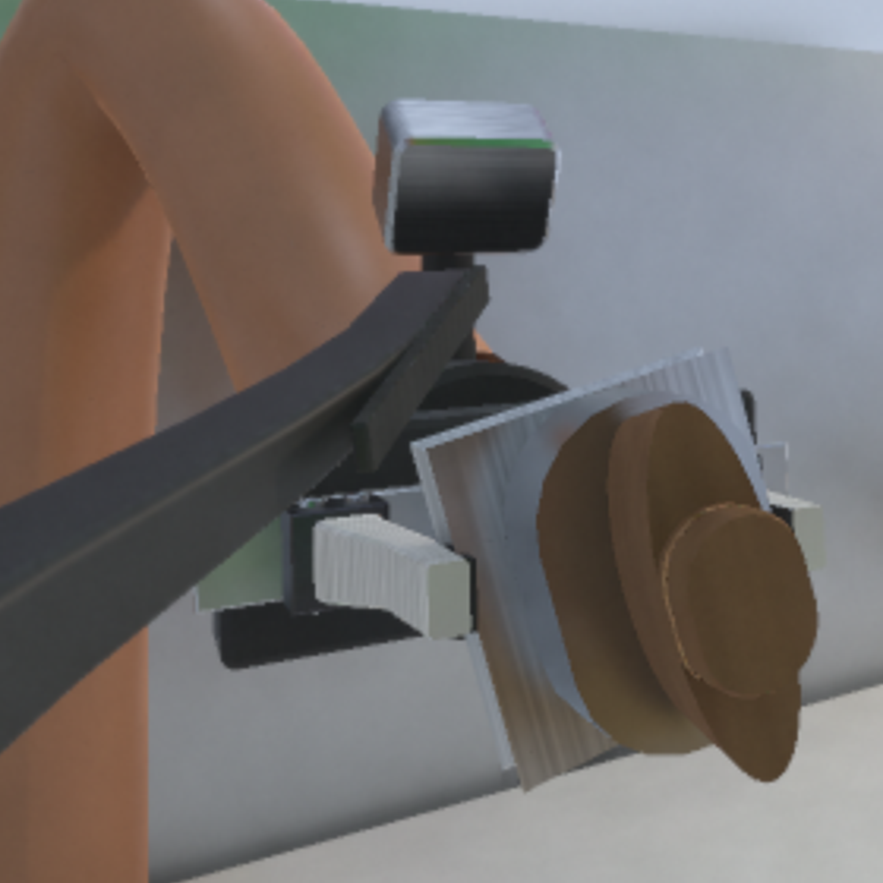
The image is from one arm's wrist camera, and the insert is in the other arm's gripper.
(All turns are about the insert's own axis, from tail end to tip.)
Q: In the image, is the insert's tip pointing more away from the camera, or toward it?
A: Toward
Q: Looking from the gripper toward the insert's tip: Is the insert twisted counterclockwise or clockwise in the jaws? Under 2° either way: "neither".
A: Clockwise
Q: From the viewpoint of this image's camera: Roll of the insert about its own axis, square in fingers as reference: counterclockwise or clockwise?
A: Counterclockwise
